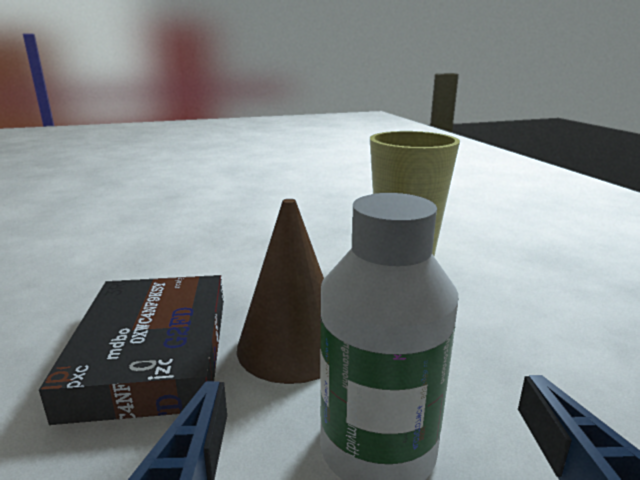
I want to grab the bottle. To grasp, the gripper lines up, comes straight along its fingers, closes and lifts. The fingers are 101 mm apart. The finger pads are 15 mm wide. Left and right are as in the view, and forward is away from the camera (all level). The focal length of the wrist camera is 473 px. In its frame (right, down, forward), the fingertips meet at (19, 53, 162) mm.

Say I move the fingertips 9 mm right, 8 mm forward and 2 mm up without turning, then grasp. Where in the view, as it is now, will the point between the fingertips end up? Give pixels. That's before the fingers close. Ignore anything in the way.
(398, 376)

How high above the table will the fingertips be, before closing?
47 mm

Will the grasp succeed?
No

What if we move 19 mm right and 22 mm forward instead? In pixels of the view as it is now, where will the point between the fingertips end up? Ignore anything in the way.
(419, 355)

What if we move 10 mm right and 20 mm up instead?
(408, 346)

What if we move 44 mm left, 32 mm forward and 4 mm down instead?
(257, 347)

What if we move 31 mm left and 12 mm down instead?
(285, 422)

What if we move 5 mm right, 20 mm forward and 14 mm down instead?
(380, 388)

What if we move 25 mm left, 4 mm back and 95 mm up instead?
(297, 110)
